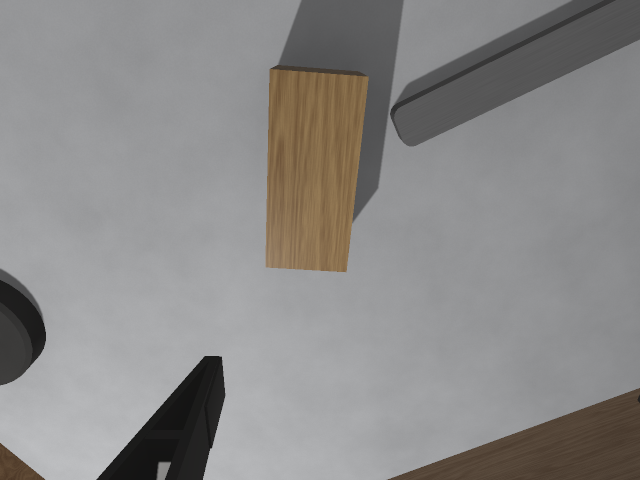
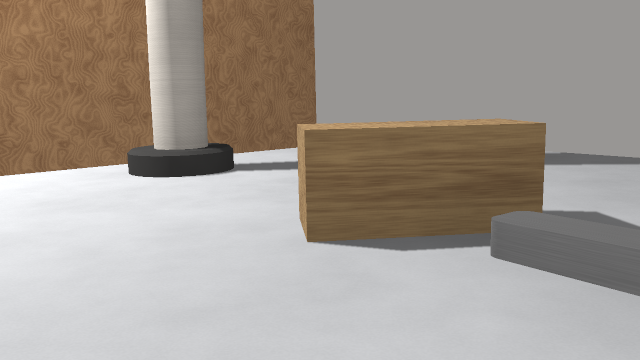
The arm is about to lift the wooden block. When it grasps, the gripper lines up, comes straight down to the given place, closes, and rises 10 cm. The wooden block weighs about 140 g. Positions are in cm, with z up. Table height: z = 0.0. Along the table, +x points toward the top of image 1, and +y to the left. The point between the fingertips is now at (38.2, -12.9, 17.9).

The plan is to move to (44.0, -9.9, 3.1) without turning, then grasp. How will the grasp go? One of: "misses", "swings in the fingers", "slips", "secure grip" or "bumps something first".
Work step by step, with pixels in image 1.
Open fingertips: (211, 84) and (420, 89)
Their height above the table: 3.1 cm
Way in: clear.
The fingers overlap it by 1.8 cm from their tips.
Width at the pads: 4.6 cm
Once gripped, the pads press on it head-on.
Weight: about 140 g
Center of mass: (312, 169), 4.5 cm horizontally from the middle of where it's gripped
The pads can hold that.
Answer: secure grip
